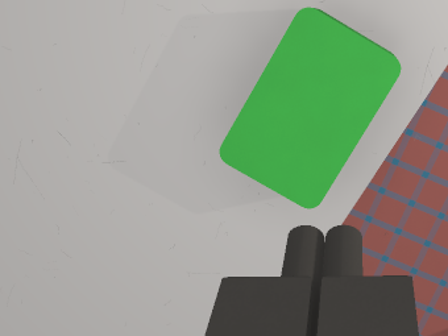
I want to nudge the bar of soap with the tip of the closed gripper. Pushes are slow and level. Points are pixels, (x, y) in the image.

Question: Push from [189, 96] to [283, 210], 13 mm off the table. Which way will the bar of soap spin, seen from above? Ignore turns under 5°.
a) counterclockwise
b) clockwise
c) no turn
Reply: a

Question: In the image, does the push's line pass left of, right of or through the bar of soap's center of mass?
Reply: Left of it

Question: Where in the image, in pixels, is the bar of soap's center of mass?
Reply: [311, 105]

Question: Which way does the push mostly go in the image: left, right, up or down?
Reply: down
